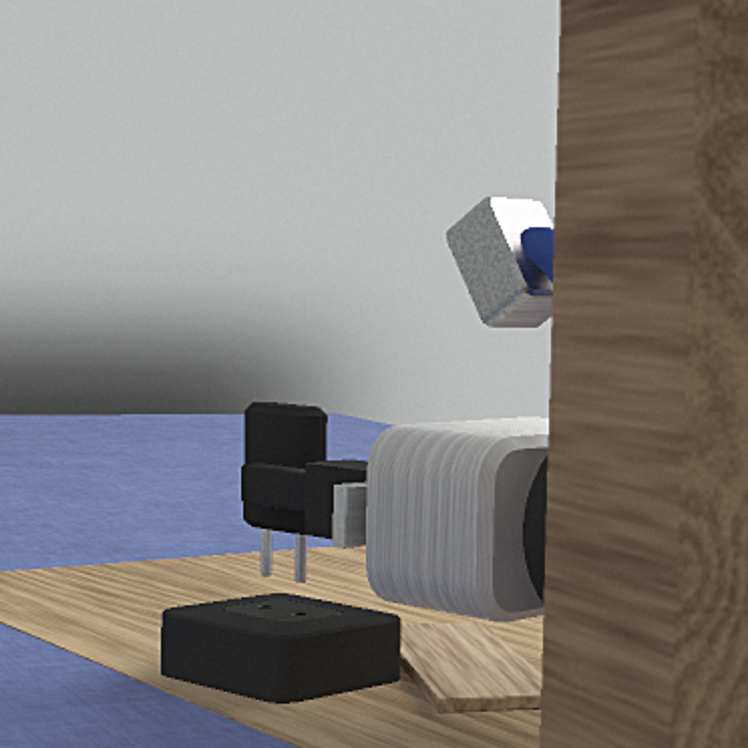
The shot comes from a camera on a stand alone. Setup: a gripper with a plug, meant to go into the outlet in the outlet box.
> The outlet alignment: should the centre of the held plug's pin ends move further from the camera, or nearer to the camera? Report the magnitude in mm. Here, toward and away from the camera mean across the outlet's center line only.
Hard to tell from this view: somewhere between 9 mm nearer and 9 mm further. I'd look again from closer, or from another side.
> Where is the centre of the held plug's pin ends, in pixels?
(283, 578)
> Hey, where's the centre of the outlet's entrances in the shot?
(282, 610)
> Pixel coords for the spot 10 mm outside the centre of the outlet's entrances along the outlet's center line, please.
(282, 583)
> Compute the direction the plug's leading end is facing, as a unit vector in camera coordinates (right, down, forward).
[-0.04, 0.99, 0.12]
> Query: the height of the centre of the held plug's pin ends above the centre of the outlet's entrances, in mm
12
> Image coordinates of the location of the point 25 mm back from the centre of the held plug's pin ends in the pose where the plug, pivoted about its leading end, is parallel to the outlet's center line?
(284, 511)
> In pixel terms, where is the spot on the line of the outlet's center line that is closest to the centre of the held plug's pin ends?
(282, 578)
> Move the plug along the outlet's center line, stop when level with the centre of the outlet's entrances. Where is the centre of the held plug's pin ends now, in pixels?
(283, 610)
